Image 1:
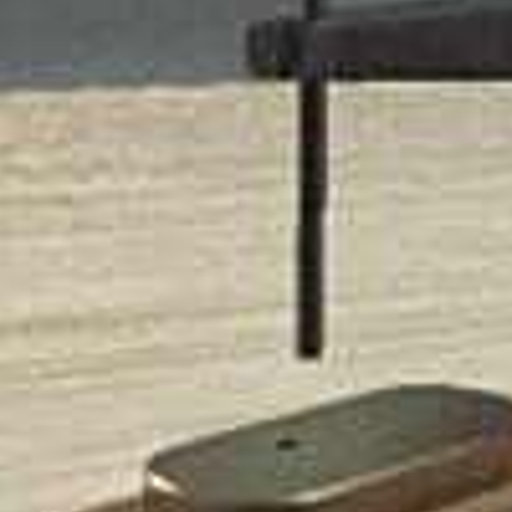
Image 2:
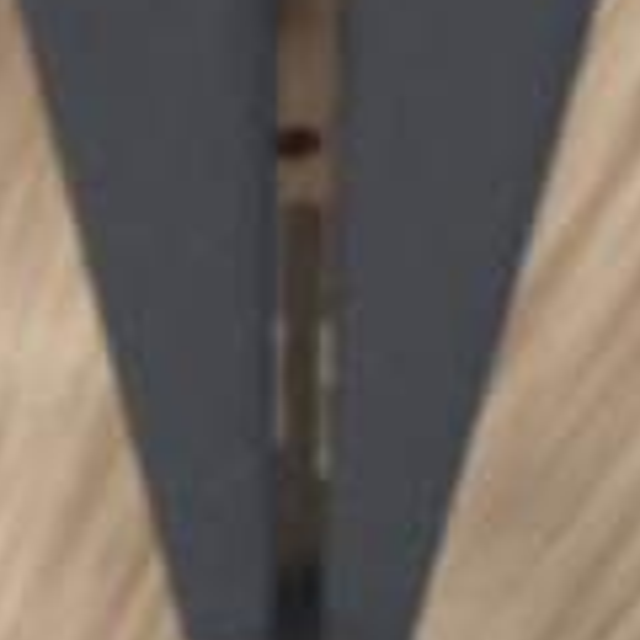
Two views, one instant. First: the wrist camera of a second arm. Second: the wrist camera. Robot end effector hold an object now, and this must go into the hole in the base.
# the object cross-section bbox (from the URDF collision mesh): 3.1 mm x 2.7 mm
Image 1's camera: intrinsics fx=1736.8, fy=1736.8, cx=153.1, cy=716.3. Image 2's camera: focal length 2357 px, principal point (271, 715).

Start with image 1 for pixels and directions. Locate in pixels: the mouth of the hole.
(287, 442)
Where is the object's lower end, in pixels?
(308, 359)
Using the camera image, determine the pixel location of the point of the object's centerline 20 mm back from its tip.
(311, 156)
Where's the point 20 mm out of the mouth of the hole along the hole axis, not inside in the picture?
(297, 246)
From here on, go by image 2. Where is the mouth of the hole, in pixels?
(298, 145)
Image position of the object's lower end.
(303, 212)
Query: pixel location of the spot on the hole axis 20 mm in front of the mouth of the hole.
(311, 381)
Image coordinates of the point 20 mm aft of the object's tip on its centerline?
(300, 464)
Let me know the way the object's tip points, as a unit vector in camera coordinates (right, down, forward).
[0.02, -0.87, 0.49]
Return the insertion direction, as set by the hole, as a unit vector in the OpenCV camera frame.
[-0.04, -0.87, 0.49]
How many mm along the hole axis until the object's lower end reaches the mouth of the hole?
8.3 mm
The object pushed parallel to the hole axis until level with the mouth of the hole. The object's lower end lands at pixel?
(298, 117)
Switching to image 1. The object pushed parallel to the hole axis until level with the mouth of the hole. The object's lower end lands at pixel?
(304, 437)
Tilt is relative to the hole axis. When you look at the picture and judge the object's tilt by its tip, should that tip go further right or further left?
The tip should go further left.
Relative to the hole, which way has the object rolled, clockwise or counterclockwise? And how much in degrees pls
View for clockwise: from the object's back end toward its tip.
Hard to tell from this view: probably between 22° clockwise and 12° counterclockwise. I'd look again from closer, or from another side.
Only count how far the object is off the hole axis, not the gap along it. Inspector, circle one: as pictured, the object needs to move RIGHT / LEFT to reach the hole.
Left
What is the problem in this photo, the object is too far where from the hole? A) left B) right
B
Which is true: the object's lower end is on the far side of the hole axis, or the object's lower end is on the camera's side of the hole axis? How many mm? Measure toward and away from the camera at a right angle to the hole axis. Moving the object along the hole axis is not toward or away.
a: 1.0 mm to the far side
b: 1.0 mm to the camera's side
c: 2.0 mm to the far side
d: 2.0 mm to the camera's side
c
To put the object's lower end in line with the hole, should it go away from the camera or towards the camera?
towards
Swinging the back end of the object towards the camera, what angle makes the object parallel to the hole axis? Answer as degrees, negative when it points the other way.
2
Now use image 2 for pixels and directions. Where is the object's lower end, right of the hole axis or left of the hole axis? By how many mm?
0.1 mm right
